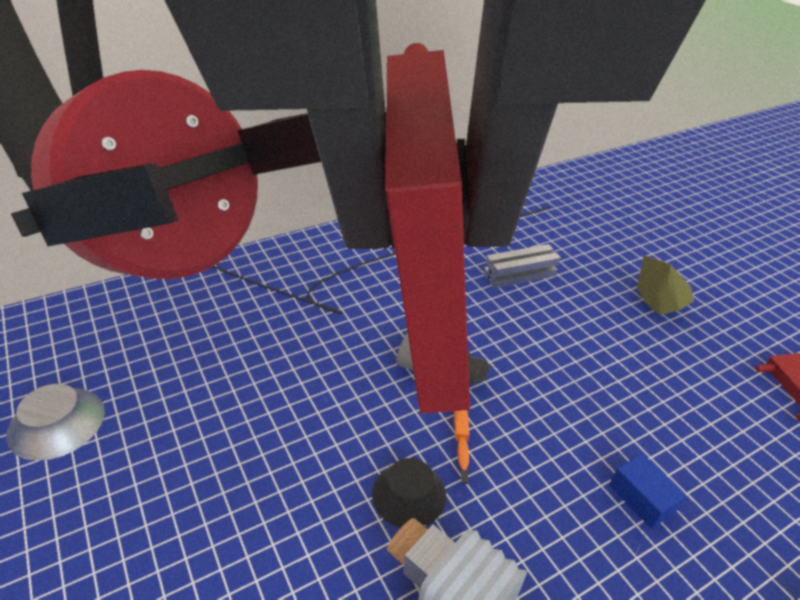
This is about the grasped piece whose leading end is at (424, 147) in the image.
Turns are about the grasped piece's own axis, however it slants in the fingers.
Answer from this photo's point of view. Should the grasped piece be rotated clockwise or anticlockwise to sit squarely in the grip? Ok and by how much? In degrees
clockwise, 4 degrees

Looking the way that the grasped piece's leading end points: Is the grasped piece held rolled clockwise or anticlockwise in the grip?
anticlockwise

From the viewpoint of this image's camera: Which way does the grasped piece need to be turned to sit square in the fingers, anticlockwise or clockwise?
clockwise
